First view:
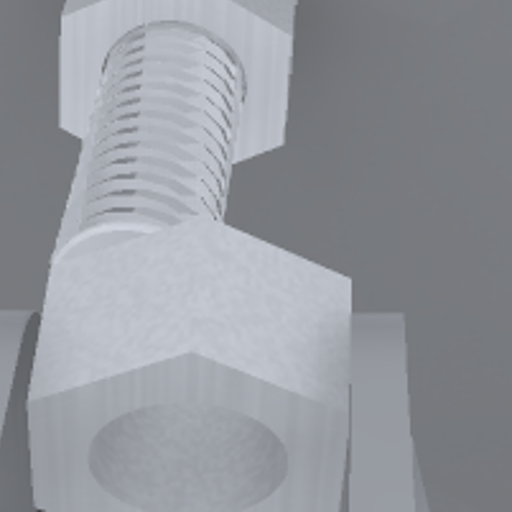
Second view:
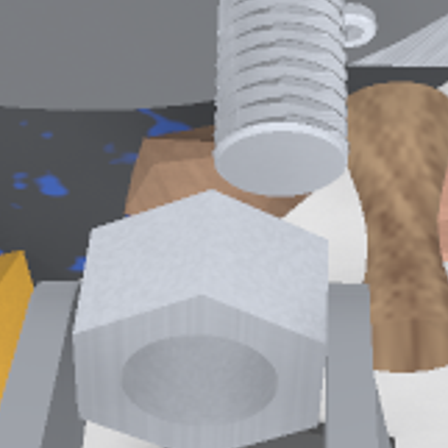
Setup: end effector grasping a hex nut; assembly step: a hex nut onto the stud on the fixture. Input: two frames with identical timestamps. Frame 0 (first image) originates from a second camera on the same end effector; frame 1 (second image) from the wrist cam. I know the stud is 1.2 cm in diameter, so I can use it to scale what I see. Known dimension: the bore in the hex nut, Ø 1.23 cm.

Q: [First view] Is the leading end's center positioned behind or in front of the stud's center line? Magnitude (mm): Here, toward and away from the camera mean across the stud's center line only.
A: In front, 5.4 mm
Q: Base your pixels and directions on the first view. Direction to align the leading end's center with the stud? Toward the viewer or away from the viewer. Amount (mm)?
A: Away, 5.4 mm
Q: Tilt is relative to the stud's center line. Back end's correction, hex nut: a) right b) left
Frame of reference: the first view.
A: b
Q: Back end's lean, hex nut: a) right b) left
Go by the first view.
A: a
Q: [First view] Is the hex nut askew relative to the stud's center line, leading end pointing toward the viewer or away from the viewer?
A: Toward
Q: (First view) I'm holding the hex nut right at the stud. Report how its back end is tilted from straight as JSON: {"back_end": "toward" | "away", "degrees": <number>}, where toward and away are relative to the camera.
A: {"back_end": "away", "degrees": 11}
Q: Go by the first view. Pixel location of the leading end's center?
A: [200, 322]
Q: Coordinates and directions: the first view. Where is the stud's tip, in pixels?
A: [128, 291]
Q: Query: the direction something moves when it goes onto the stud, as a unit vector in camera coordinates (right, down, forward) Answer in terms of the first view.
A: [0.01, -0.44, 0.90]
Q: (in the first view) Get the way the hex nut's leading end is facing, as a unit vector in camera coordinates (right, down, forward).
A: [-0.01, -0.61, 0.80]
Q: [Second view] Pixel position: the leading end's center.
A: [209, 274]
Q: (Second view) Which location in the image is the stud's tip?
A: [281, 164]
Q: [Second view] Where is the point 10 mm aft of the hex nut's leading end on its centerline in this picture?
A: [199, 379]
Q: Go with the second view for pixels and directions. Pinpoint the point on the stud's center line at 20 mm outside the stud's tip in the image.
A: [281, 396]
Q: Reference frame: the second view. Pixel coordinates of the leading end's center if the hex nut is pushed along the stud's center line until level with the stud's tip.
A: [212, 191]
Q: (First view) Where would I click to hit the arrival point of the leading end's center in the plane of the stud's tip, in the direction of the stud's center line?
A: [213, 244]
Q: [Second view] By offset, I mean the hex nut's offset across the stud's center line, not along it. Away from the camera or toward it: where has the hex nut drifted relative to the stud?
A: Away from it
